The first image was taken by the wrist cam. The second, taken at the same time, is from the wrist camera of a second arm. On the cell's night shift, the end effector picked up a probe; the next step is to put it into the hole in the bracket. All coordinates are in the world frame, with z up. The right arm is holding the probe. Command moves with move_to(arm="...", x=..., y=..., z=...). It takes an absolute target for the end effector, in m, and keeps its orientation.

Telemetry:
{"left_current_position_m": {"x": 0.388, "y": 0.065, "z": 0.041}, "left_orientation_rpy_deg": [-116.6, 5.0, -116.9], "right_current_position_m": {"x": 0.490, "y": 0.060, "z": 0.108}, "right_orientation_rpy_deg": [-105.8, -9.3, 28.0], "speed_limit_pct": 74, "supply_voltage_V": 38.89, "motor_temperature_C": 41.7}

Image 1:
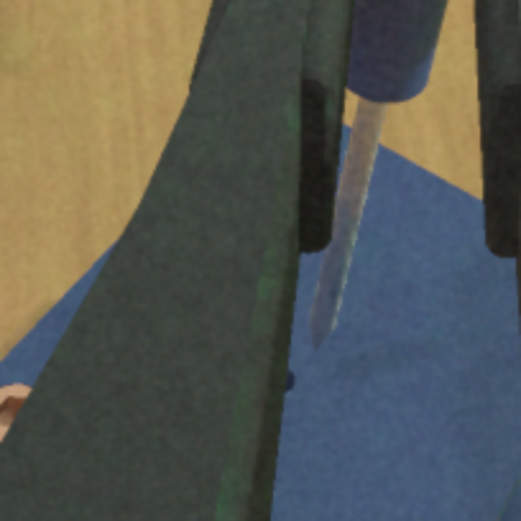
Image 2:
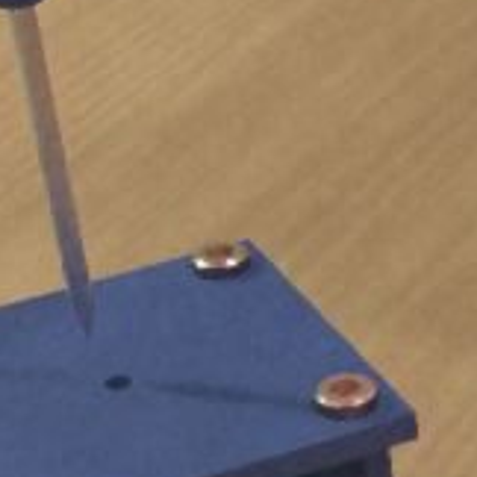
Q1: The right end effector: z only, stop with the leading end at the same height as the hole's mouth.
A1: move_to(arm="right", x=0.490, y=0.060, z=0.103)
